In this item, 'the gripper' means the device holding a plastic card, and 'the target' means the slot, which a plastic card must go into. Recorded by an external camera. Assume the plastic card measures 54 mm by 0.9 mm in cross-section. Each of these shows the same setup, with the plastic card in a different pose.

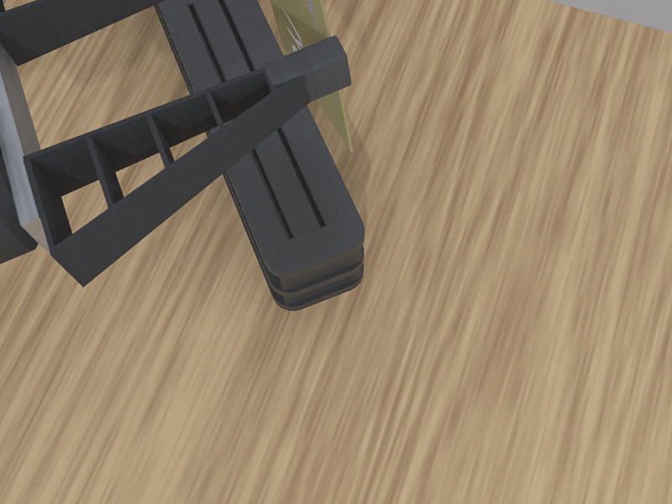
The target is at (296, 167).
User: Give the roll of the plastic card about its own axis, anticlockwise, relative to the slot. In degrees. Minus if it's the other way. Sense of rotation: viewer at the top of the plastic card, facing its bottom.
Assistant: 6

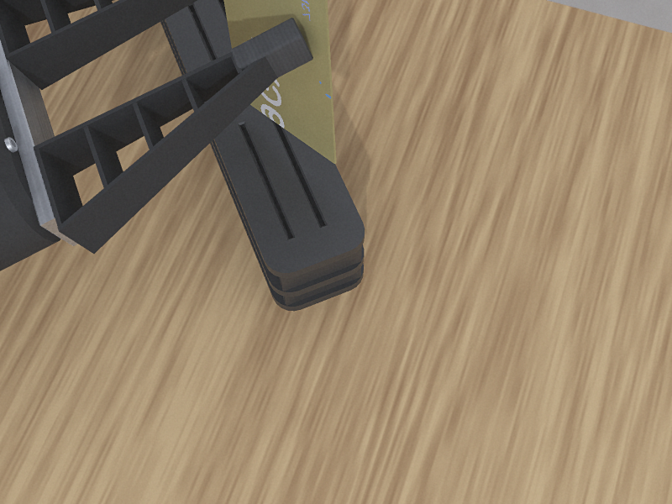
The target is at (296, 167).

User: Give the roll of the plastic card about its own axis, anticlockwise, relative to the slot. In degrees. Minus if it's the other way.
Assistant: 22

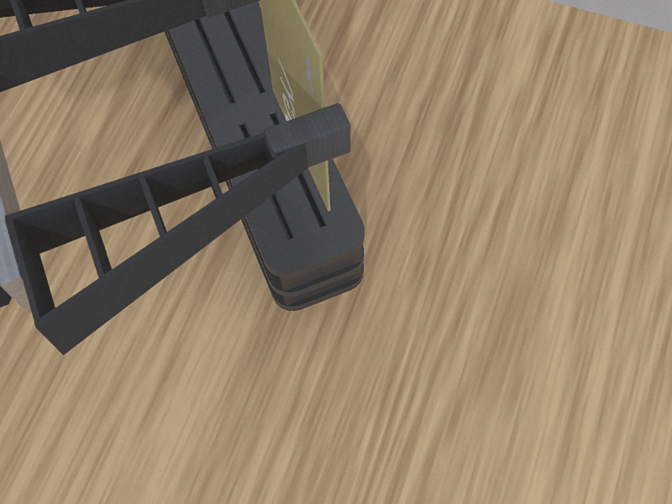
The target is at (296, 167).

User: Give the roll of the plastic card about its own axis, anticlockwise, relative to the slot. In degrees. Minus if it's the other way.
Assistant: 0

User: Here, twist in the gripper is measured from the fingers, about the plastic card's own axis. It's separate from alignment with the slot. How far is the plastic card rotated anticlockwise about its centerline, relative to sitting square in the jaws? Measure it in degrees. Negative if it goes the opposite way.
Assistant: 0

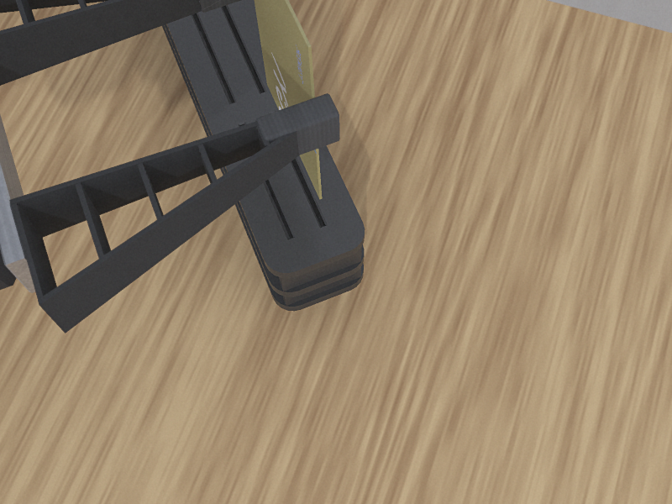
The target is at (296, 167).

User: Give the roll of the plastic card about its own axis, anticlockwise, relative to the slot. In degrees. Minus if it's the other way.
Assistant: 0

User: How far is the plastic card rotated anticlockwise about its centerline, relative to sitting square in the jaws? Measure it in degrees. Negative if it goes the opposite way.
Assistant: 0

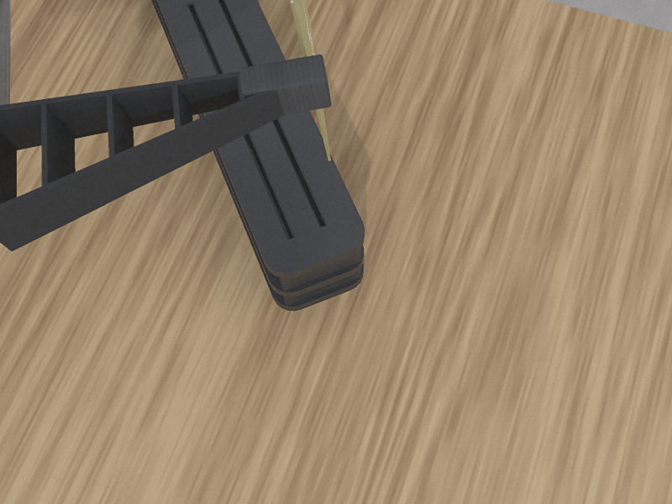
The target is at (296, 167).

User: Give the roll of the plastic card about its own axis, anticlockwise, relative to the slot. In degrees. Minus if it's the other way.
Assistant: -15

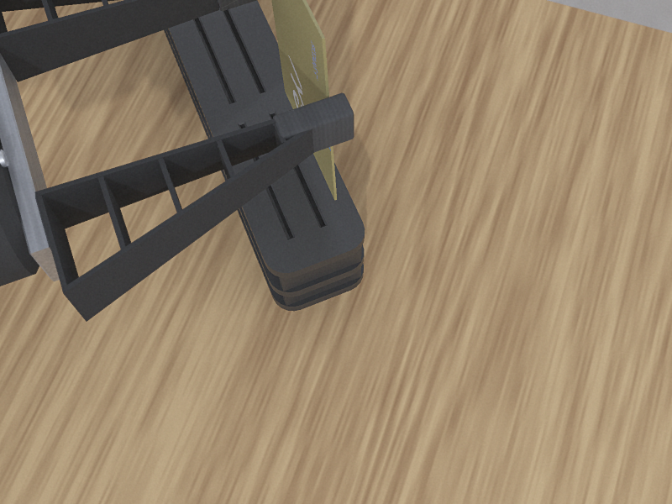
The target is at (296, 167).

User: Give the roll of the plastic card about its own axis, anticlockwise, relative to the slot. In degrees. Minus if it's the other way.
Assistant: -1

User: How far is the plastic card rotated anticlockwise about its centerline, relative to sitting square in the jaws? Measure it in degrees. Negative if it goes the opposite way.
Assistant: 0

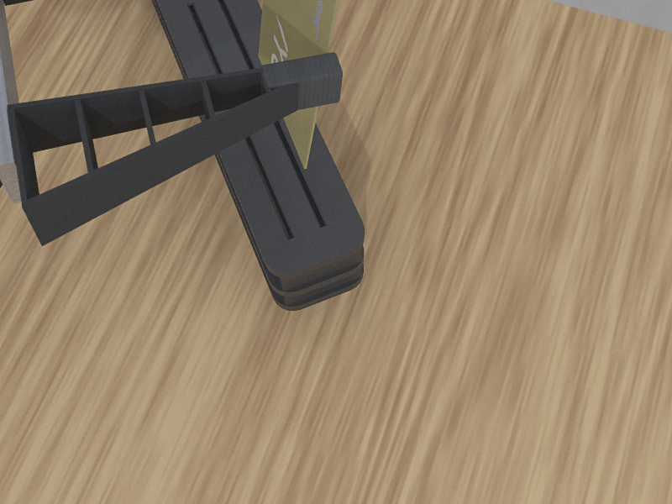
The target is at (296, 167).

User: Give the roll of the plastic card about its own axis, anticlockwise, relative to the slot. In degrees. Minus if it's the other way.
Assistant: -2
